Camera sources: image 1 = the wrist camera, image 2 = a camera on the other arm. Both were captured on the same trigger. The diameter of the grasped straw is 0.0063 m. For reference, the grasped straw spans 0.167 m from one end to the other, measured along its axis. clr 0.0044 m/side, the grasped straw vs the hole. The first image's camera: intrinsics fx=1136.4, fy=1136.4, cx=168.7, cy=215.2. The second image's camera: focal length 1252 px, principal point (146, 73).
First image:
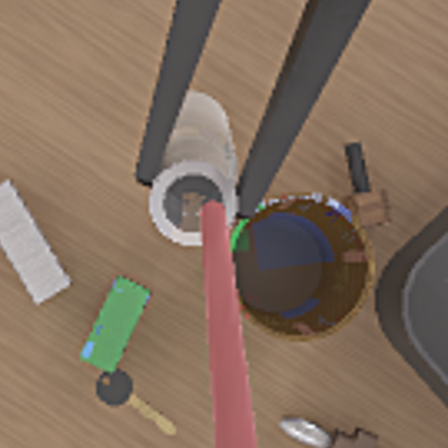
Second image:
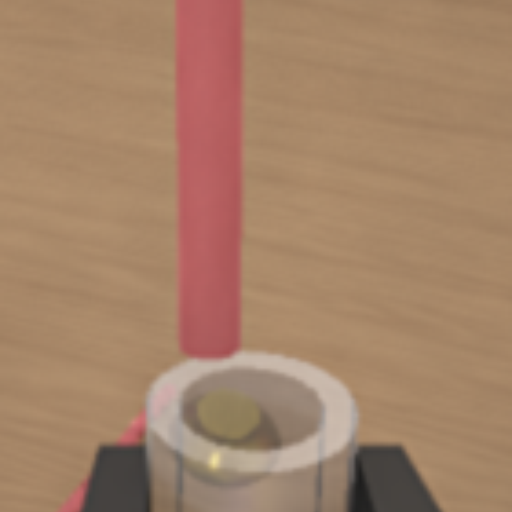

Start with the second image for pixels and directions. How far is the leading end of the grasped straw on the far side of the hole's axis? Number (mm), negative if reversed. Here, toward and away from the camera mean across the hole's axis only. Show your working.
The second image: tip at (209, 345), hole at (251, 407)
The first image: tip at (212, 213), hole at (193, 203)
Let g be the gap along the axis, d the offset away from the second image's camera, and s the offset to the right in the second image
s ≈ -4.3 mm
In the second image it looks 5.8 mm out along the axis: 0.84 g + 0.55 d + 0.01 s = 5.8
In the first image it looks 2.7 mm out along the axis: 0.26 g + 0.86 d - 0.45 s = 2.7
Solving: g = 7.9 mm, d = -1.5 mm
So: -1.5
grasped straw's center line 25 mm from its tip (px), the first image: (216, 248)
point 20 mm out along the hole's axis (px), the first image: (194, 226)
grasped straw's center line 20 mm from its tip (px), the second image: (209, 156)
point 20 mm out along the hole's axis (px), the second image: (256, 230)
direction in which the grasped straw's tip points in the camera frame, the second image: [0.02, 0.96, 0.27]
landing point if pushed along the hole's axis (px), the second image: (208, 414)
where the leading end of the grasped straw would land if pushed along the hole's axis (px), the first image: (211, 205)
